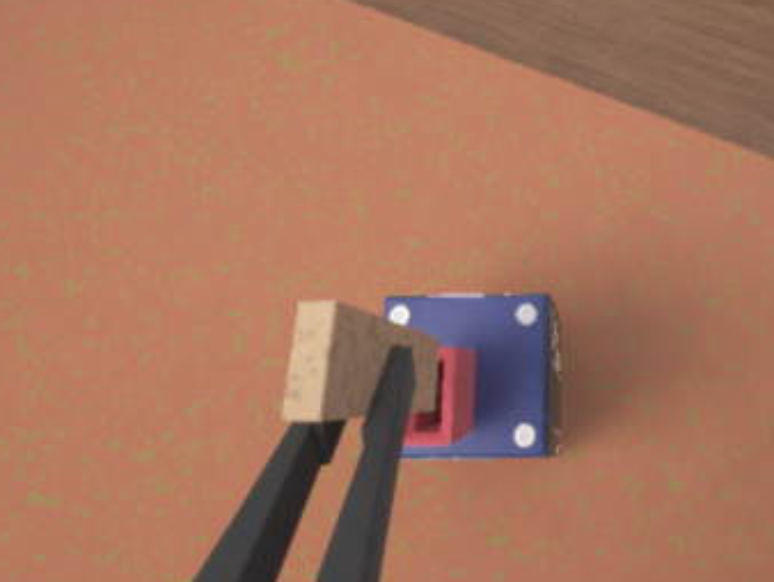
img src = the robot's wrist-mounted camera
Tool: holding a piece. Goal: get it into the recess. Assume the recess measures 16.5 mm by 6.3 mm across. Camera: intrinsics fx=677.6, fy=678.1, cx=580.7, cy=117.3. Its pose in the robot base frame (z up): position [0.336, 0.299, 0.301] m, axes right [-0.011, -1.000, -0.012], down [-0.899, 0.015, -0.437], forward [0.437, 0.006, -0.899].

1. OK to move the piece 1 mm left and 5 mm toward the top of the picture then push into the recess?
Not yet. That move goes the wrong way. Swing the piece's tail end 2° toward the bottom of the picture, pivoting on its tip. Move the piece 1 mm left and 5 mm toward the bottom of the picture. Then slide it straight in.
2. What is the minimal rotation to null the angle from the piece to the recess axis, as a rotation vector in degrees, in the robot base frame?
[1, -2, 0]
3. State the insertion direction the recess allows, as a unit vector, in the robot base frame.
[0.10, 0.00, -0.99]
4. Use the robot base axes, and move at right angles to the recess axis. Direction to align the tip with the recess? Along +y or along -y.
+y
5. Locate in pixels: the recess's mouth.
(428, 395)
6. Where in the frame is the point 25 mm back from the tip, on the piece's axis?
(395, 369)
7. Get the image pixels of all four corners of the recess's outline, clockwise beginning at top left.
(417, 359), (443, 358), (439, 433), (412, 433)
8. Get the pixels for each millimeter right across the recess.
4.2
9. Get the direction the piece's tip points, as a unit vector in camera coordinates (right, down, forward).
[0.02, 0.38, 0.93]
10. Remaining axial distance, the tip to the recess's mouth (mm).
Hard to tell when looking along the axis: roughly 2 to 21 mm. A side view would settle it.
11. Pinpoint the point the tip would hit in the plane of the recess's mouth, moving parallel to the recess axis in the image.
(434, 373)
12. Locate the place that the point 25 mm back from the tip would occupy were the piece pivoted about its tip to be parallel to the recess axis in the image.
(396, 375)
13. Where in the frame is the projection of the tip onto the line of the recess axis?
(418, 397)
